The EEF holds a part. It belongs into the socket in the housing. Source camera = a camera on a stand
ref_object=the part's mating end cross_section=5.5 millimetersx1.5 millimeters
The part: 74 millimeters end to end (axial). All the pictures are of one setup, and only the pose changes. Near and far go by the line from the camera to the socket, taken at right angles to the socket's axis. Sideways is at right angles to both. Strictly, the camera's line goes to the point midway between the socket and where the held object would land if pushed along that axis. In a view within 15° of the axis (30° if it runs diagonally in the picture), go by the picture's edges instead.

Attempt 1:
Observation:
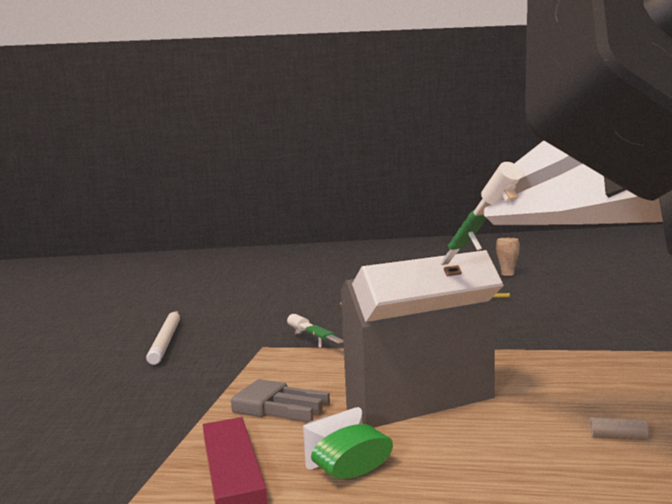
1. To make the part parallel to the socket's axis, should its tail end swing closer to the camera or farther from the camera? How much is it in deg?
1 degree closer

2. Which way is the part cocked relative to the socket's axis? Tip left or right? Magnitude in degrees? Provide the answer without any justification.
1 degree right

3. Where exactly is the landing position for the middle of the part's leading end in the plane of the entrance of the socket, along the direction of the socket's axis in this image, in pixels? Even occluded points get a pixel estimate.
(443, 265)

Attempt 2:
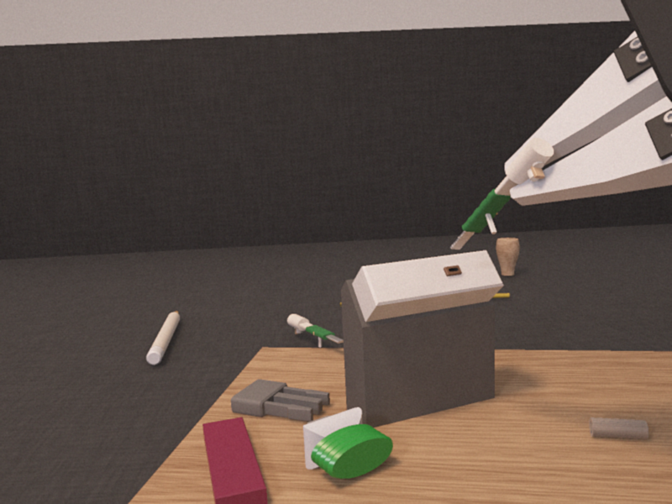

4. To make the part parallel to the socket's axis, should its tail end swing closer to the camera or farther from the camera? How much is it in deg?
3 degrees closer

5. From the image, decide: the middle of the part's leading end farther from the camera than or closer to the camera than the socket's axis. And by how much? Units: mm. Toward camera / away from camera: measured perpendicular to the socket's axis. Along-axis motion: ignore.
9 mm closer

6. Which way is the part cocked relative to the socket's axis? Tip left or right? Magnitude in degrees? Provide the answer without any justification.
2 degrees left

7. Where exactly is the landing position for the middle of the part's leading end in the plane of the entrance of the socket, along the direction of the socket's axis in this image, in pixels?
(436, 271)

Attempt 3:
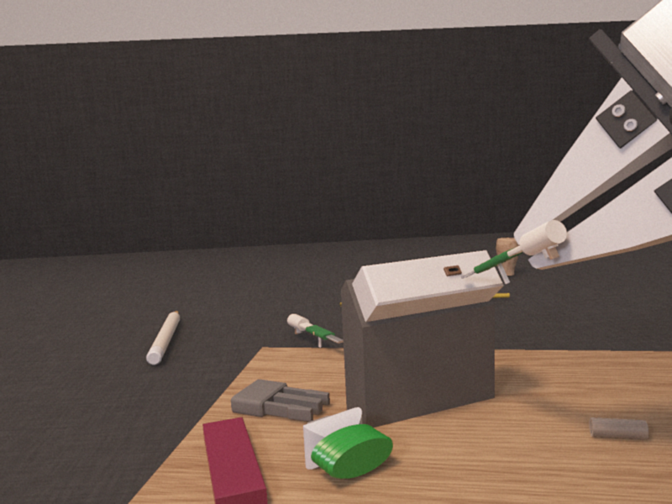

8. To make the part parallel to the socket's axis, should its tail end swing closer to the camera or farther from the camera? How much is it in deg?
10 degrees farther

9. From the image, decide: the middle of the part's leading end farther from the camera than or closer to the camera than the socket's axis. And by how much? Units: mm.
0 mm

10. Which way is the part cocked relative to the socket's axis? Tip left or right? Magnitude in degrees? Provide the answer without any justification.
13 degrees left

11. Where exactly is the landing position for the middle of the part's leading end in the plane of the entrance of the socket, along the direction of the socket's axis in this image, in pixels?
(463, 278)

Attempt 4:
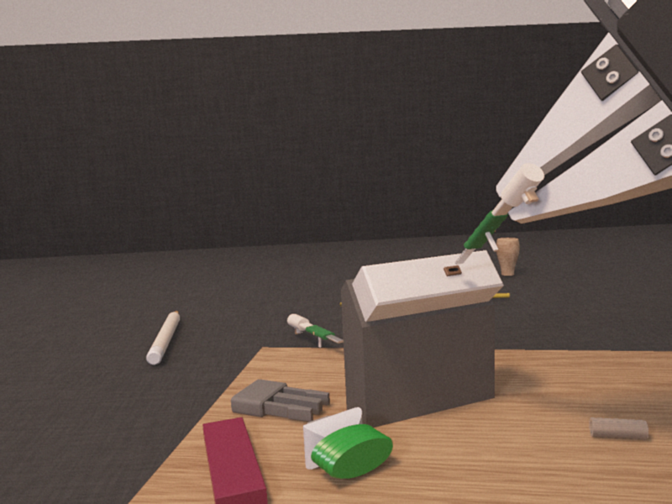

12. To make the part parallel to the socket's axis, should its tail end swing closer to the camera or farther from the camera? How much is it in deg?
0 degrees

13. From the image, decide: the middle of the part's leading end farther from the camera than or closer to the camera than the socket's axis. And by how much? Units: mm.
0 mm

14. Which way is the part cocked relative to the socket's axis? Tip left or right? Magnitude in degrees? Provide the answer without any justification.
0 degrees

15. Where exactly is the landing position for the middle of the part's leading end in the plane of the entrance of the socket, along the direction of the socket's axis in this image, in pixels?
(453, 269)

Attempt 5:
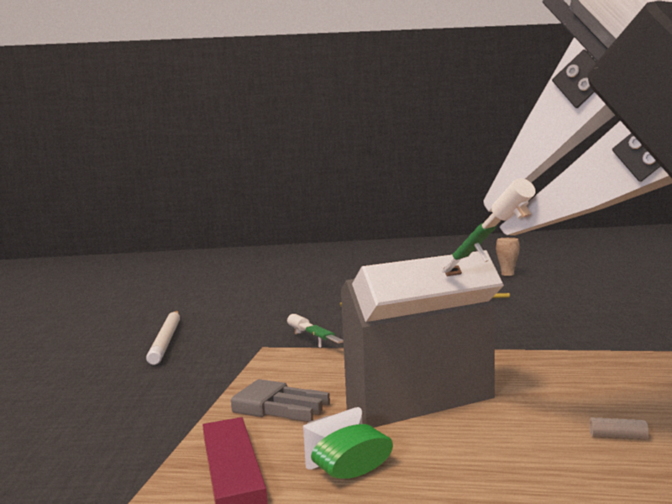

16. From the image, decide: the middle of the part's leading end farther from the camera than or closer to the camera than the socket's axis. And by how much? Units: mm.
6 mm closer

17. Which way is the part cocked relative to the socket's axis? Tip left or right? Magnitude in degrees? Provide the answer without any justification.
3 degrees left

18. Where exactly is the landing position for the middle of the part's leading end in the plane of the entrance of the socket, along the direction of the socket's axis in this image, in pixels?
(444, 272)

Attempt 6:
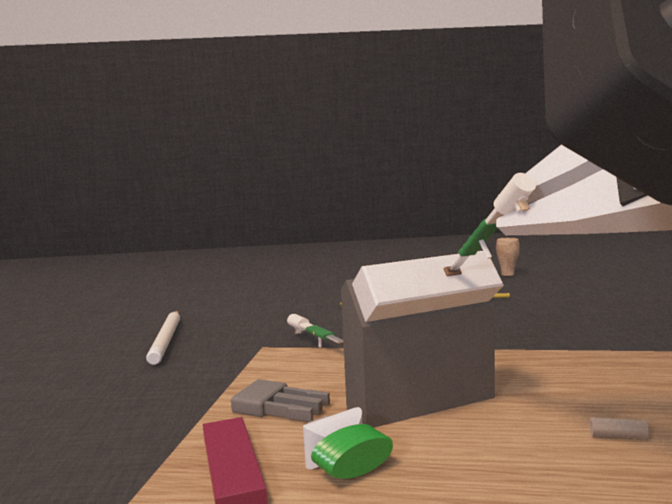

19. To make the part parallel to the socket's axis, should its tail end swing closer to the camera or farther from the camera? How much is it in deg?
0 degrees

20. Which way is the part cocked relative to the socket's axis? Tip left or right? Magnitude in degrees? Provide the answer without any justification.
0 degrees

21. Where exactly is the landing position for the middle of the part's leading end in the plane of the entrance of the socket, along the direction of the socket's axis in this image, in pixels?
(453, 269)
